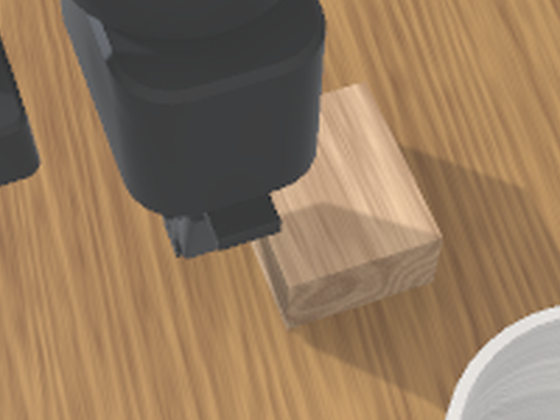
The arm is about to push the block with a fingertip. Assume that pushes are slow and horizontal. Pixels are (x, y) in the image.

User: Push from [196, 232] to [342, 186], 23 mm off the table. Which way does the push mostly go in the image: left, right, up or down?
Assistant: right

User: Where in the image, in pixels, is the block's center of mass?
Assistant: [326, 203]

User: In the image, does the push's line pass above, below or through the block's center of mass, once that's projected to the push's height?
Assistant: Through it

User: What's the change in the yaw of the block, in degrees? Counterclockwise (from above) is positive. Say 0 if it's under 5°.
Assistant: 0
